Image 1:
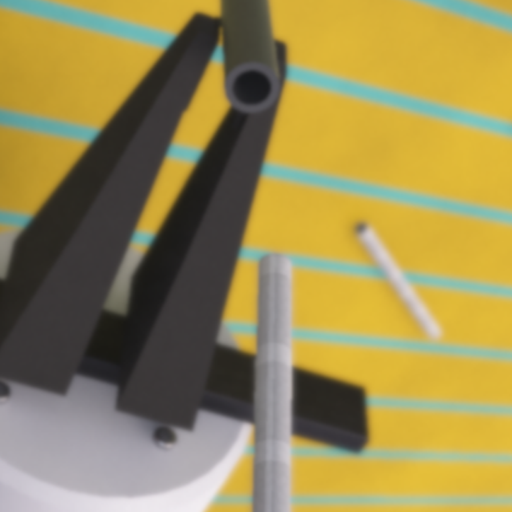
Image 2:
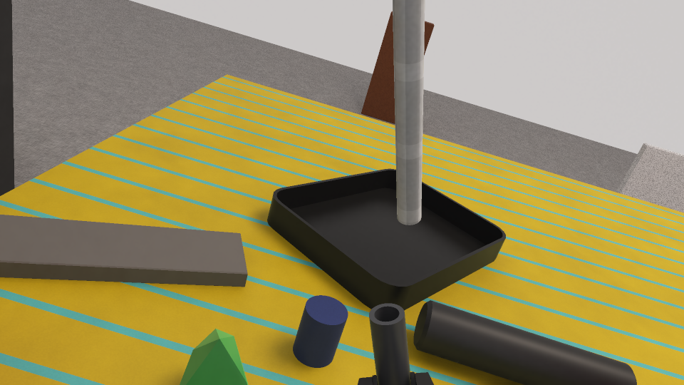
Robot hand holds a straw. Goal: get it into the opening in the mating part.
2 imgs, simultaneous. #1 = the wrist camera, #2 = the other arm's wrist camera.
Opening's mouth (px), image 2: x=386, y=313
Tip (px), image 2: x=409, y=217

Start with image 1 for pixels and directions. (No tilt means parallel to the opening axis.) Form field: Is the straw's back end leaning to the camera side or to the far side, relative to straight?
The back end leans 14° to the far side.

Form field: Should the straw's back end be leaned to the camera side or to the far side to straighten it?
The back end should be leaned 14° to the camera side.
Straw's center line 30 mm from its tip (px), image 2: x=408, y=64
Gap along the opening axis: 27.9 mm
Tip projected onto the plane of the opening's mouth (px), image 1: x=264, y=153
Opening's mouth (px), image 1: x=251, y=87

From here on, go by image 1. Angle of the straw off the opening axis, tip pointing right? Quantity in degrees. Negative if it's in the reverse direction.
5

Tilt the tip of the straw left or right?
Left

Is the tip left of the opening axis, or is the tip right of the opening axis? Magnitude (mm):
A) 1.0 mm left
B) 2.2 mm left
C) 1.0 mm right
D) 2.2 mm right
C

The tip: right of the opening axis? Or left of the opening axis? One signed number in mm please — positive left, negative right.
-1.0
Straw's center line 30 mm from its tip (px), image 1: x=271, y=462
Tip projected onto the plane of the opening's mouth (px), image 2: x=419, y=338

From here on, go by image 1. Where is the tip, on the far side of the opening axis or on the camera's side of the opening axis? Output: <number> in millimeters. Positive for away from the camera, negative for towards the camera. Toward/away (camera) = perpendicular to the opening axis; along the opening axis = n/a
11.2
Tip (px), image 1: x=275, y=263
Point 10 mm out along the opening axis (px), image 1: x=254, y=122

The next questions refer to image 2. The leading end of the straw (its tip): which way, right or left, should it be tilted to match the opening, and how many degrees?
Right, 3°

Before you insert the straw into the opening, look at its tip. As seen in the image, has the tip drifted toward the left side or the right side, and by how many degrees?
The left side, 3 degrees
